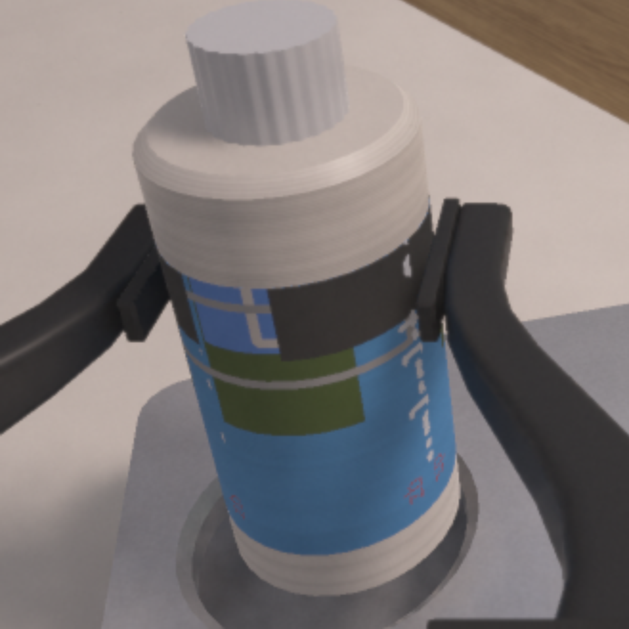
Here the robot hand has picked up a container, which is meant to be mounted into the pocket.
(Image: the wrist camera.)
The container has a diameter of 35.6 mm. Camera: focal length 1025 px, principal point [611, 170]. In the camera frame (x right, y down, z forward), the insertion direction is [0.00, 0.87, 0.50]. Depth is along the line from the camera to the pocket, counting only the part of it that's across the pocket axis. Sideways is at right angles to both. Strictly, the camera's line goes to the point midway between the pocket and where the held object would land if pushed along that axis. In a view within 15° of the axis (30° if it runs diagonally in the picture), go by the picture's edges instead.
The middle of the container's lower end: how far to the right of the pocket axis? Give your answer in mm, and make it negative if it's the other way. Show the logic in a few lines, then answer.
Lower end at [351, 510], pocket at [331, 520]
Gap along the axis ≈ 1.6 mm
Pushed straight in, it lands at [352, 517]
Its miss has a component of 21.1 px to the right
Scale that way ≈ 6.45 px/mm
Offset = 21.1 / 6.45 = 3.3 mm
Answer: 3.3
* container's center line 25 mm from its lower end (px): [330, 394]
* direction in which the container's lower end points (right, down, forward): [0.00, 0.87, 0.50]
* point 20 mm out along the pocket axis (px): [313, 430]
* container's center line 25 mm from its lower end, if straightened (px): [330, 394]
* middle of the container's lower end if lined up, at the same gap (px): [330, 513]
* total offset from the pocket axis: 3.3 mm
